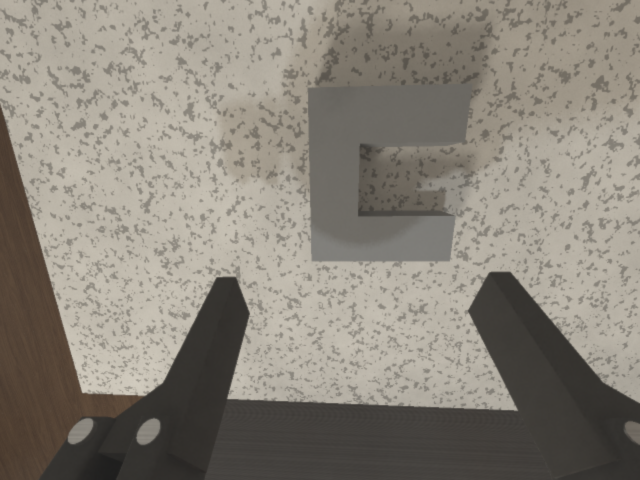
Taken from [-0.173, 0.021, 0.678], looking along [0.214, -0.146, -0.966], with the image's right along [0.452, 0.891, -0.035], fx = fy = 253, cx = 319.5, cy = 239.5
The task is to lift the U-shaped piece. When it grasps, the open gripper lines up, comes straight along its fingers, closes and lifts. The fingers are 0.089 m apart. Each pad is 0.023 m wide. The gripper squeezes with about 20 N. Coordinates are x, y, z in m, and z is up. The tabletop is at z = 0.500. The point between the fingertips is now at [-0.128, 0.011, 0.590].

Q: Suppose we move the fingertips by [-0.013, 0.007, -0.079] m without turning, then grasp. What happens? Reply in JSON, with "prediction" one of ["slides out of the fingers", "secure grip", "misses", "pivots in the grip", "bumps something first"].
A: {"prediction": "bumps something first"}

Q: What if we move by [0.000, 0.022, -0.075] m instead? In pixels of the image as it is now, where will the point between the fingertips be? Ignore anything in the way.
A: [375, 228]

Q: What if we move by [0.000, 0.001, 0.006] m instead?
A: [361, 302]
